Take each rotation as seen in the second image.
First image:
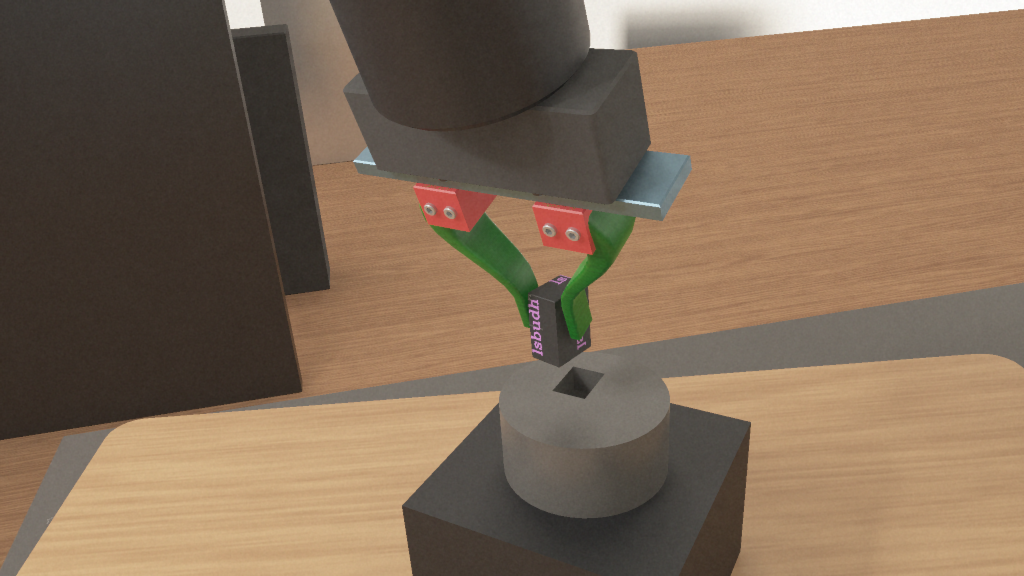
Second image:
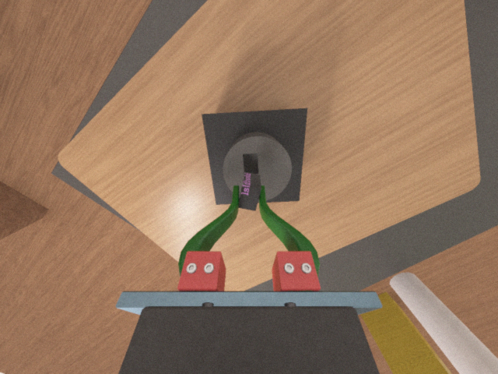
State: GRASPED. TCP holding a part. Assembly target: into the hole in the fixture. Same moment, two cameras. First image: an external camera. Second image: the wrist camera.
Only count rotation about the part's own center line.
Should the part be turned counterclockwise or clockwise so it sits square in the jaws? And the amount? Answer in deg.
counterclockwise, 11 degrees
